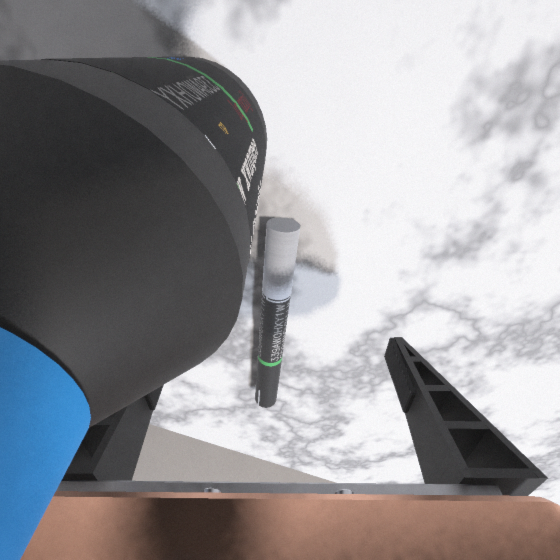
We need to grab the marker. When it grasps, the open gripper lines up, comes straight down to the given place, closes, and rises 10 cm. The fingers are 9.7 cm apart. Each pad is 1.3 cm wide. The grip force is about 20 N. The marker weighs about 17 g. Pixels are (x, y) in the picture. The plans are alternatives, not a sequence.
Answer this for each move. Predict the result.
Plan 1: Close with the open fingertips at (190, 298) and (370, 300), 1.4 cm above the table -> It slips out of the fingers as they lift.
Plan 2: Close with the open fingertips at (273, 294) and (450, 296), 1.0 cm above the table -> A finger hits the marker on the way in.
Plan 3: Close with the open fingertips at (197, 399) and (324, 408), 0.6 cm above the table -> The fingers miss it, and close on air.
